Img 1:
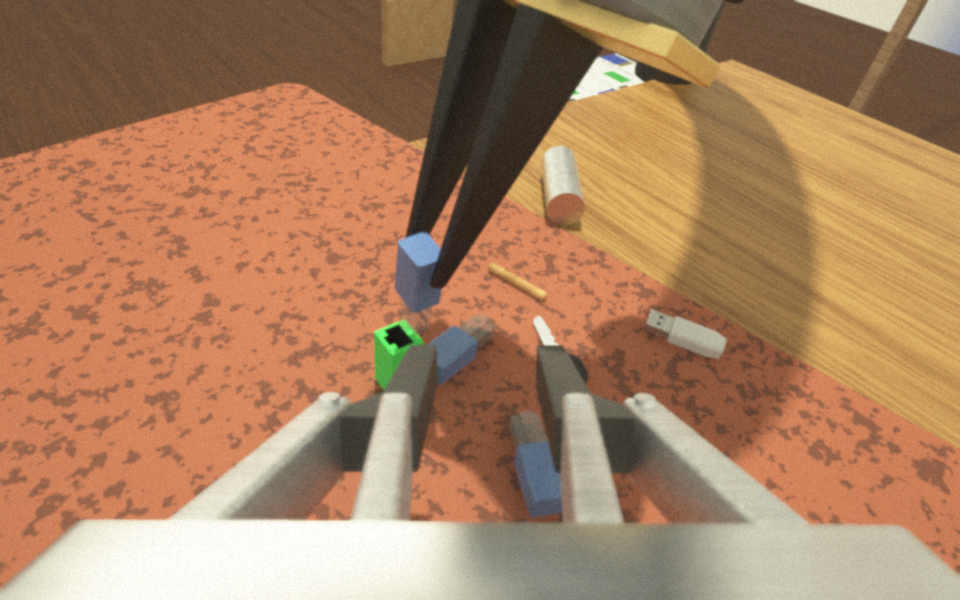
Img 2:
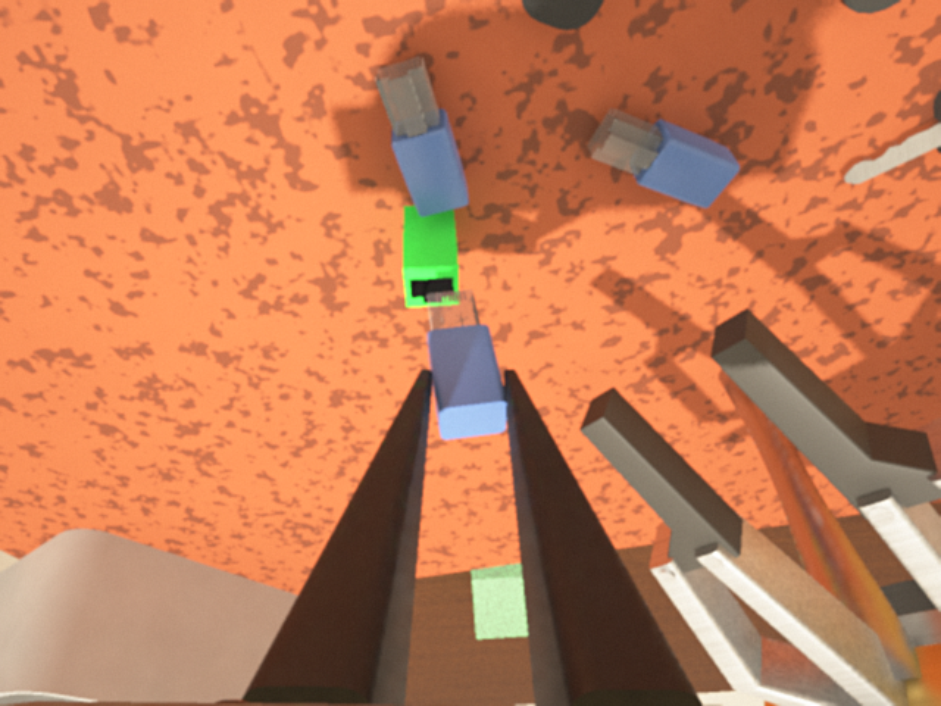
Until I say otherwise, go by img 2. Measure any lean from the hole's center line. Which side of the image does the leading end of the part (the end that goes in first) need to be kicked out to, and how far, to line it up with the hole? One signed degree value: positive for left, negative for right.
-5°
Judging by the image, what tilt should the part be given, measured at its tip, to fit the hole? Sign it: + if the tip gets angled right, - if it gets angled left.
5°
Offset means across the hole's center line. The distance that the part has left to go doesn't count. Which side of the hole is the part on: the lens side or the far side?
the lens side
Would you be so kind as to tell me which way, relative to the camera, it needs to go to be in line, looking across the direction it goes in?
Away from the camera
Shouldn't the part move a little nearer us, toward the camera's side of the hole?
No
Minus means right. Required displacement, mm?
4.6 mm
